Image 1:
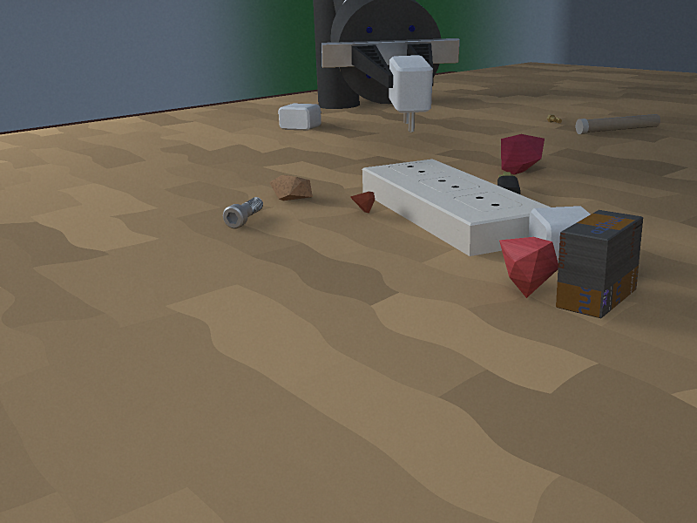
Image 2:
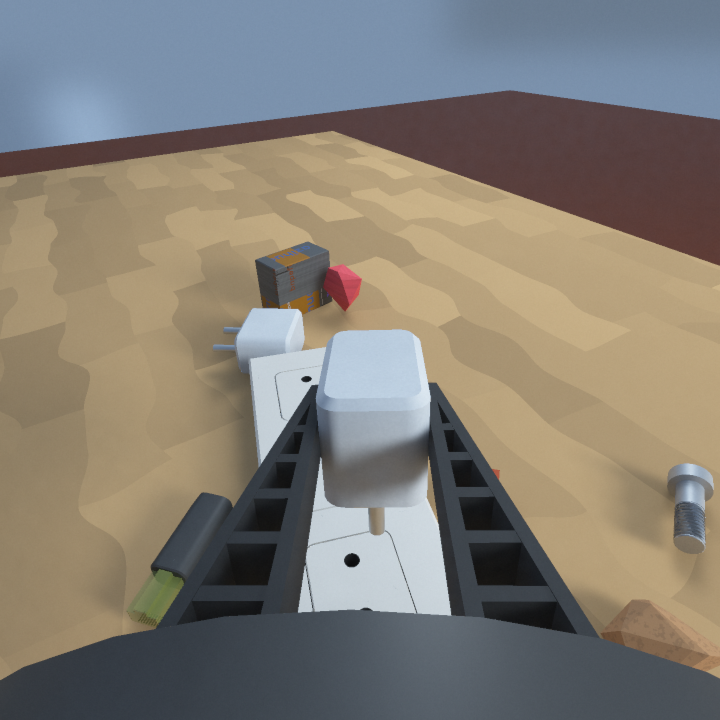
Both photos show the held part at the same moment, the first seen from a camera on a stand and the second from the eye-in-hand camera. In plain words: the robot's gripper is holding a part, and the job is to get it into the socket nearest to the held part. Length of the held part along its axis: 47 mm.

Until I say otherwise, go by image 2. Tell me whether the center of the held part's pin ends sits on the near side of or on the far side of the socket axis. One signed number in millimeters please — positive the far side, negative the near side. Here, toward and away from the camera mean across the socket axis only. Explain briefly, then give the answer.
Image 2: leading end at (376, 505), socket at (358, 586)
Image 1: leading end at (408, 127), socket at (415, 169)
Let g be the gap along the axis, d the offset away from image 2's camera, and s the offset to the right in image 2
s ≈ 6.2 mm
In image 2 it looks 20.9 mm out along the axis: 0.5 g + 0.87 d - 0.03 s = 20.9
In image 1 it looks 30.1 mm out along the axis: 0.97 g - 0.22 d - 0.05 s = 30.1
Solving: g = 32.6 mm, d = 5.5 mm
Final answer: 5.5
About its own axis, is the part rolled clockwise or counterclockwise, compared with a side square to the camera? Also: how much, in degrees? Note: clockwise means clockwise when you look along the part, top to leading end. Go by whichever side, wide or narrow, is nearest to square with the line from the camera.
clockwise, 1°
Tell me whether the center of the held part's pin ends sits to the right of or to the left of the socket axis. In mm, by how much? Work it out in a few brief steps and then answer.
Leading end at (376, 505), socket at (358, 586)
Gap along the axis ≈ 32.6 mm
Pushed straight in, it lands at (377, 569)
Its miss has a component of 19.5 px right
Scale that way ≈ 3.12 px/mm
Offset = 19.5 / 3.12 = 6.2 mm
Final answer: right, 6.2 mm
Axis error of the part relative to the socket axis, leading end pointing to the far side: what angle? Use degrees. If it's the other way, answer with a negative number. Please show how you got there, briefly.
Leading end at (376, 505)
30 mm back along its center line: (374, 418)
If it were straight, that would be at (376, 428)
The difference has a component of 11.2 px to the far side
At about 2.69 px/mm, that's 11.2 / 2.69 = 4.2 mm
Its top leans asin(4.2 / 30) = 8° that way, so its leading end points to the near side
Final answer: -8
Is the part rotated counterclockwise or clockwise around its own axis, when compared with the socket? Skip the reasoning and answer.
clockwise
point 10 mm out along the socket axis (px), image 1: (415, 155)
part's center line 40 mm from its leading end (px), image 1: (410, 71)
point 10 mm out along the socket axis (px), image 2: (357, 568)
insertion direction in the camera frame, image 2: [0.03, 0.81, 0.58]
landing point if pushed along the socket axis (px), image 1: (409, 171)
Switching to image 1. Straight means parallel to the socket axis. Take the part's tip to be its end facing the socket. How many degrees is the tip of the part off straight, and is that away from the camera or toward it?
8°, away from the camera
